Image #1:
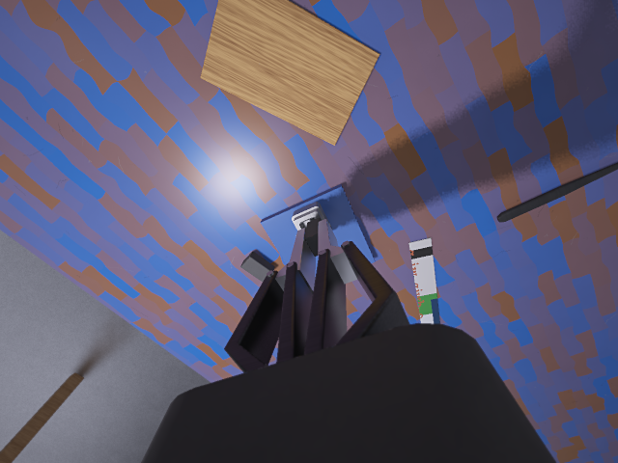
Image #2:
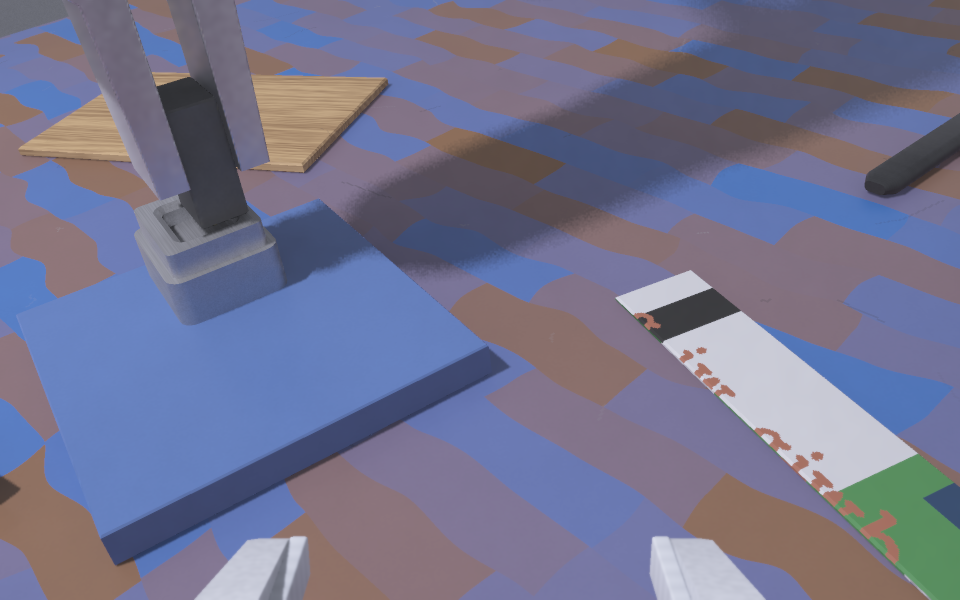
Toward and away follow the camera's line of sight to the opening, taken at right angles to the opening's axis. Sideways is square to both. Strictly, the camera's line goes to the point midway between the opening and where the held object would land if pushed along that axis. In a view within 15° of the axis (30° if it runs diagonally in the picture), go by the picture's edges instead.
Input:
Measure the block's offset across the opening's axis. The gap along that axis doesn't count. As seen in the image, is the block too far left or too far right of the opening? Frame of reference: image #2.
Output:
Too far right
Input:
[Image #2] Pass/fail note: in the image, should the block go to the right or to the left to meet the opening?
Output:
To the left
